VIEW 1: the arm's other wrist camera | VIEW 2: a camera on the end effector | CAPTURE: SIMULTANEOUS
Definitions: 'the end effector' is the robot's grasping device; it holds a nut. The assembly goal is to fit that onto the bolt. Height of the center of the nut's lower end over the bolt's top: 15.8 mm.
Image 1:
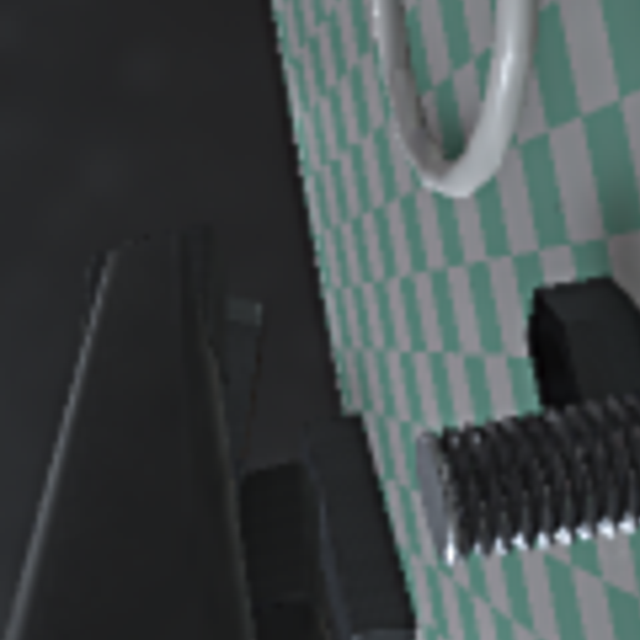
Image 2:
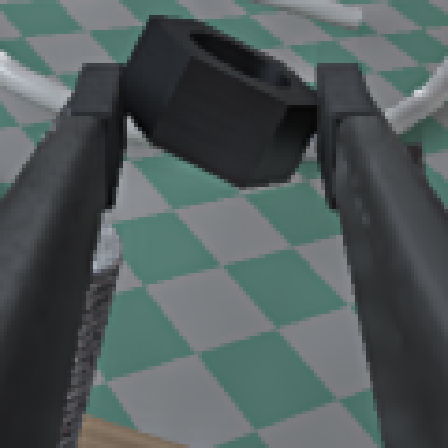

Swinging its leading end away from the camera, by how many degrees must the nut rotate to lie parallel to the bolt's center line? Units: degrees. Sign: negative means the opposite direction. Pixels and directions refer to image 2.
+14

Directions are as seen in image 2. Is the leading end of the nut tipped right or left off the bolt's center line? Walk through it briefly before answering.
Leading end at [199, 140]
10 mm back along its center line: [239, 60]
If it were straight, that would be at [219, 61]
The difference has a component of 20.5 px right
At about 9.18 px/mm, that's 20.5 / 9.18 = 2.2 mm
Its back end leans asin(2.2 / 10) = 13° that way, so its leading end points left
So: left

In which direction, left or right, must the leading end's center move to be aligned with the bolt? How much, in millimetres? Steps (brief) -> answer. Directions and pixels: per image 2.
Leading end at [199, 140], bolt at [74, 240]
Gap along the axis ≈ 15.8 mm
Pushed straight on, it lands at [169, 255]
Its miss has a component of 95.4 px right
Scale that way ≈ 8.73 px/mm
Offset = 95.4 / 8.73 = 10.9 mm
So: 10.9 mm left

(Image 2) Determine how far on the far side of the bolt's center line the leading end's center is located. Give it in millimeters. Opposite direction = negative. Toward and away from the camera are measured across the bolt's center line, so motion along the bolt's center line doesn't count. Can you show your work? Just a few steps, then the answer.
Image 2: leading end at [199, 140], bolt at [74, 240]
Image 1: leading end at [244, 425], bolt at [431, 498]
Let g be the gap along the axis, d the offset away from image 2's camera, and s the offset to the right in image 2
s ≈ 10.9 mm
In image 2 it looks 13.0 mm out along the axis: 0.8 g + 0.6 d - 0.03 s = 13.0
In image 1 it looks -8.5 mm across the axis (down is positive): -0.72 d - 0.7 s = -8.5
Solving: g = 15.8 mm, d = 1.2 mm
So: +1.2

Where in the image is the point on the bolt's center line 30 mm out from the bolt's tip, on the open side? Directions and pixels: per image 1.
[93, 559]

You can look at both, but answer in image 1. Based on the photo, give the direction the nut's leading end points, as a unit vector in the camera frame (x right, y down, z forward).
[0.99, 0.17, -0.01]

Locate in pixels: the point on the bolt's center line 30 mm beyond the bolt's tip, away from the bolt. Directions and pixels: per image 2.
[127, 7]

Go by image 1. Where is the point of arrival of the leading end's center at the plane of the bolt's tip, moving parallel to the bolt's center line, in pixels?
[425, 393]

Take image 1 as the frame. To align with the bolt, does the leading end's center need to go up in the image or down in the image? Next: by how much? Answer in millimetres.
8.7 mm down
